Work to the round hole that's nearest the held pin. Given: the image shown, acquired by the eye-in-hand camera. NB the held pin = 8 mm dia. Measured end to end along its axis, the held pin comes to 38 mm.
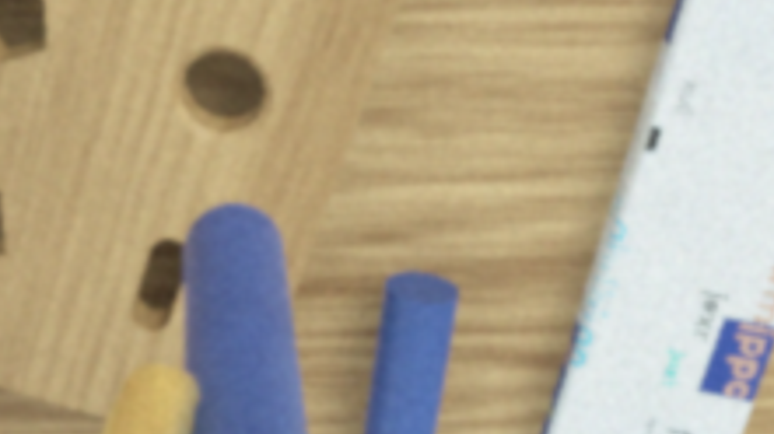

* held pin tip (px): (233, 248)
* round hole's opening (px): (222, 94)
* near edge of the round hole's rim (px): (231, 54)
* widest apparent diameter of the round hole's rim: 87 px
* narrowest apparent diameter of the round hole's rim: 81 px
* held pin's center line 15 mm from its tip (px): (239, 332)
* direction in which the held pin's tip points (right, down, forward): [-0.15, -0.46, 0.88]
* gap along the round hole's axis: 28 mm
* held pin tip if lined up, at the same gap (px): (190, 204)
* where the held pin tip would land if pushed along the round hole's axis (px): (257, 132)

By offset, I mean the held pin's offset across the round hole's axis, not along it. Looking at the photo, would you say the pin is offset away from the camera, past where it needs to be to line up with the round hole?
Yes

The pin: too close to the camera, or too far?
Too far

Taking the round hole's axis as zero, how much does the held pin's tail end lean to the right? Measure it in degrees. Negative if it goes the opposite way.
6

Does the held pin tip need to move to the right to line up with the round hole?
no
